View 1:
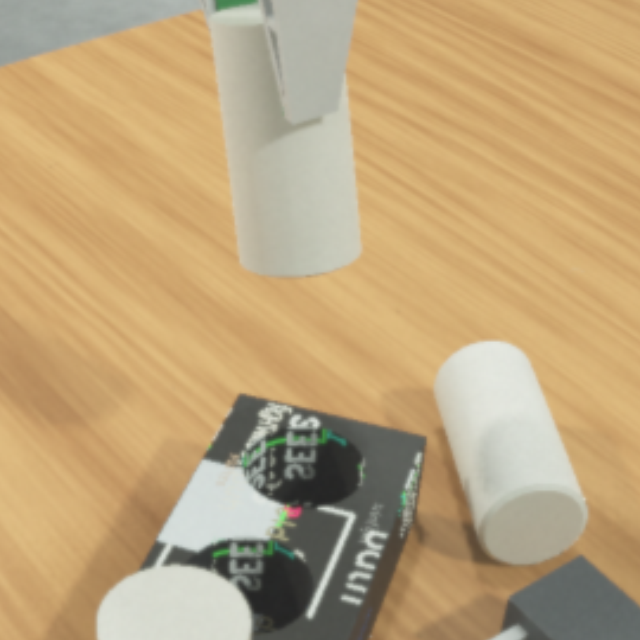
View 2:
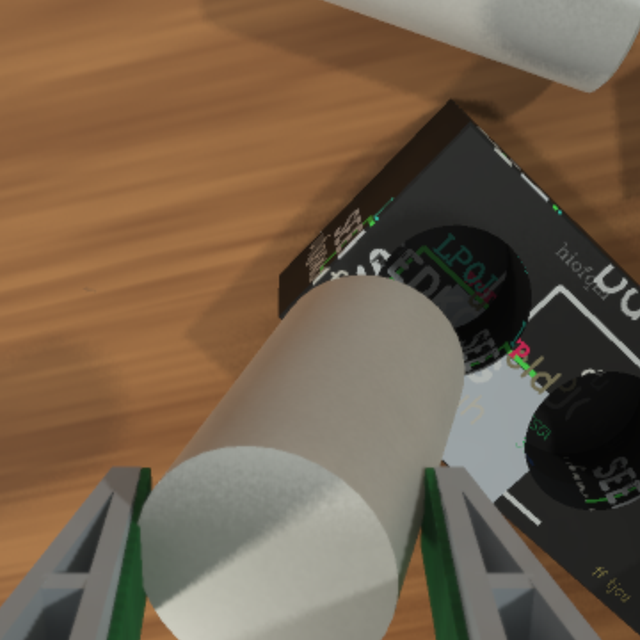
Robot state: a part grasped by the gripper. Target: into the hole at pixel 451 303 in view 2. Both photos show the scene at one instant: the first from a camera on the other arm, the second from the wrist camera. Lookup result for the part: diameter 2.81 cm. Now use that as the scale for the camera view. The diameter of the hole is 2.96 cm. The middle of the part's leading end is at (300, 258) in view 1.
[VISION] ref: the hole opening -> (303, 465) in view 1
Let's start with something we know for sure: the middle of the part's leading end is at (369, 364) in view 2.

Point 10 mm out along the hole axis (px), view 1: (305, 433)
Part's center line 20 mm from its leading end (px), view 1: (292, 174)
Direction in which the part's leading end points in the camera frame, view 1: [0.15, 0.88, 0.45]
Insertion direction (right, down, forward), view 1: [0.05, 0.76, 0.65]
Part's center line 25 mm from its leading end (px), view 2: (331, 436)
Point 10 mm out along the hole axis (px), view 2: (458, 320)
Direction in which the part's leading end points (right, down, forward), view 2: [0.25, -0.36, 0.90]
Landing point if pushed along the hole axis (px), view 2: (352, 272)
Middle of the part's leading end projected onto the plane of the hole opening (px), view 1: (293, 414)
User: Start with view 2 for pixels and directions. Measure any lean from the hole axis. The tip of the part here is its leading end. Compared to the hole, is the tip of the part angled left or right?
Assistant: Right.
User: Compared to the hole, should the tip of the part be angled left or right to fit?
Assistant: Left.
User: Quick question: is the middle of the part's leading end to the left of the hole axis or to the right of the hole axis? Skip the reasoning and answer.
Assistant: Left
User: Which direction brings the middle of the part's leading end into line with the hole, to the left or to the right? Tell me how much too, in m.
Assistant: 0.0156 m right
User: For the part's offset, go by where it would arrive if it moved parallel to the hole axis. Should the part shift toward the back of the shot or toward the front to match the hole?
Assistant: Toward the back
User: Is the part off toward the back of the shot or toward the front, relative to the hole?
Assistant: Toward the front
